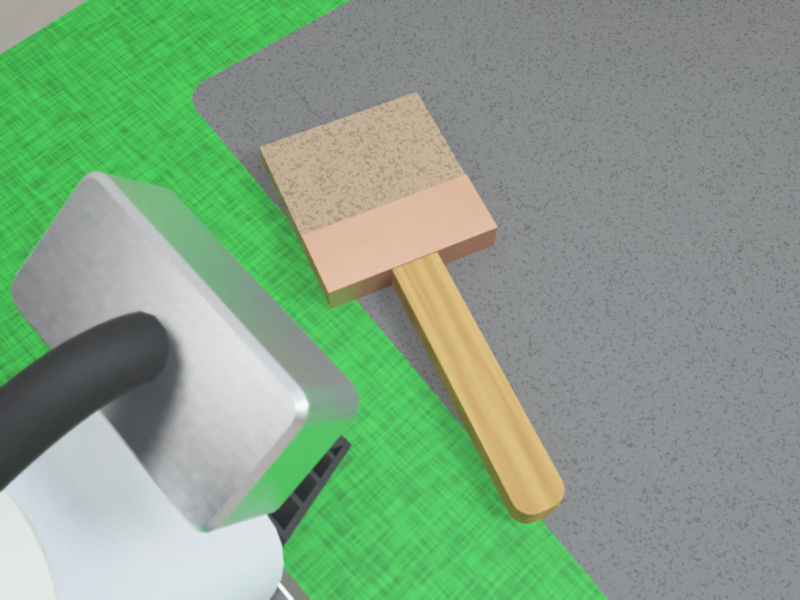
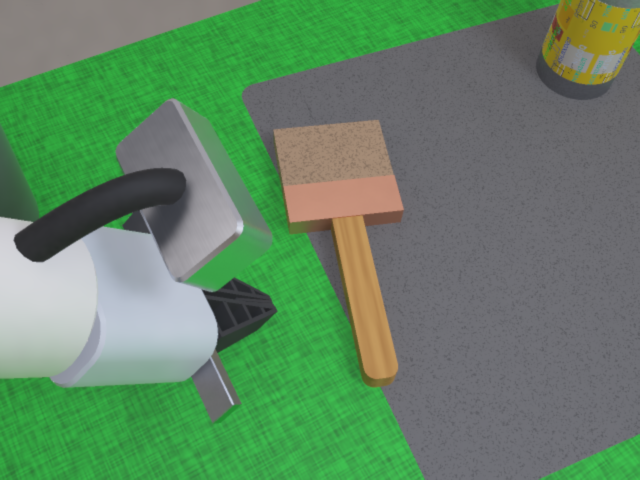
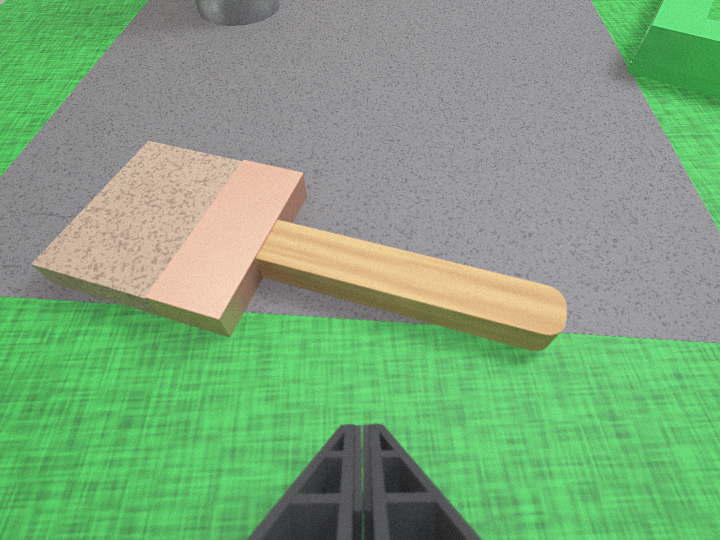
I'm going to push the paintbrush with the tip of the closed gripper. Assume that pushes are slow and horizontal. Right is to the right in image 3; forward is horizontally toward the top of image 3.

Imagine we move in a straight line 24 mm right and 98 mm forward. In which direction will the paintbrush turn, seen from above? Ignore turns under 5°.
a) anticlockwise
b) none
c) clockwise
a

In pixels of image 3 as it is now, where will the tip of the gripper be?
(421, 188)

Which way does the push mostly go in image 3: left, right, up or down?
up

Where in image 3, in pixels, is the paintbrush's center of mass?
(250, 243)
